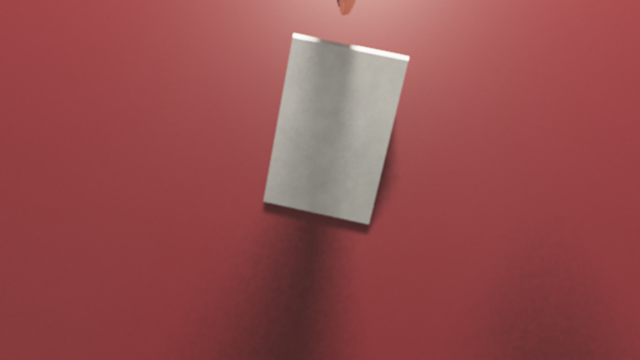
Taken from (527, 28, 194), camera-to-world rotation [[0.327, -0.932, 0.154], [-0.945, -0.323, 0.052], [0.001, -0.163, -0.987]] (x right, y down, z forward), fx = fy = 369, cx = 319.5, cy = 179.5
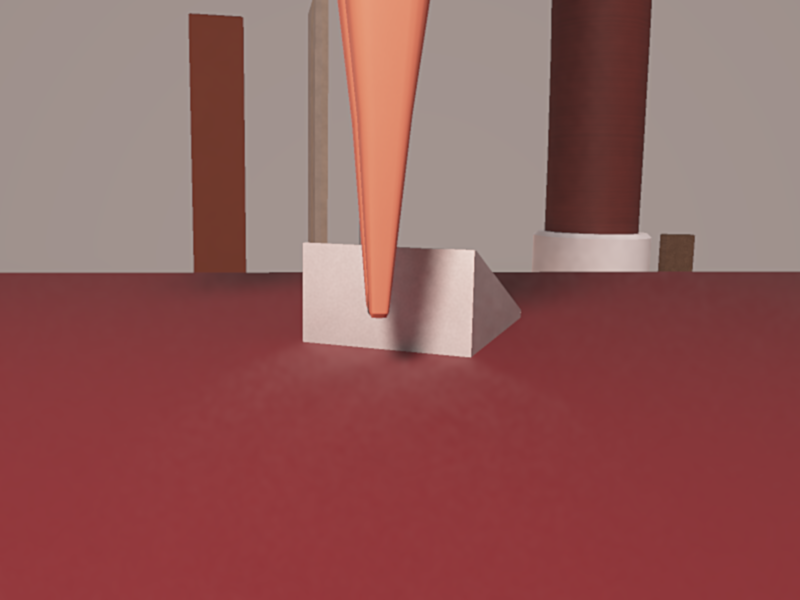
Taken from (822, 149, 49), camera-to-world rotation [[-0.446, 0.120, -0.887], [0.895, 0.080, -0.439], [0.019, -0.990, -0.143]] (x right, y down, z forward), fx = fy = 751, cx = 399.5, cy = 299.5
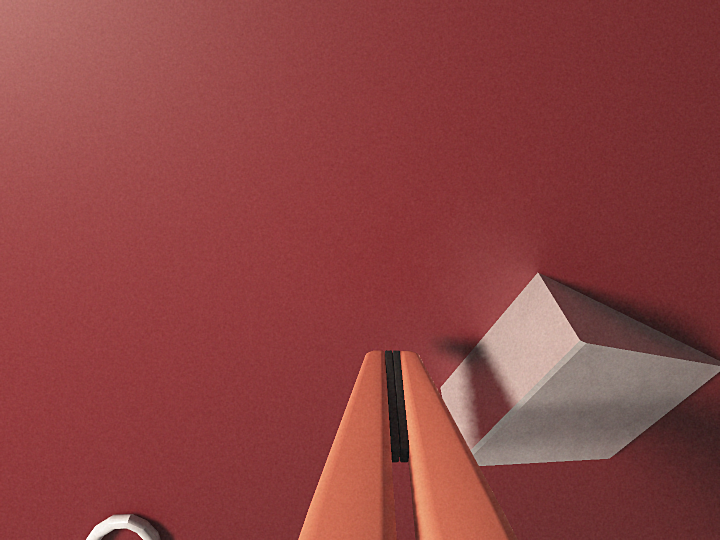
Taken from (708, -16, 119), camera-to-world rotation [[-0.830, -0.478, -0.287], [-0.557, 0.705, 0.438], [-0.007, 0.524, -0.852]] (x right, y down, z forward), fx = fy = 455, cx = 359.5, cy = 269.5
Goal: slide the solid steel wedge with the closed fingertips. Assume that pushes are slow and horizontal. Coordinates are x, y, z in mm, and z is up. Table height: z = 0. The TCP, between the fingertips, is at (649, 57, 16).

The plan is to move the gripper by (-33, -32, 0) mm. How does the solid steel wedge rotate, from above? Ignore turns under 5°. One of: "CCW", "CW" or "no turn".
CW
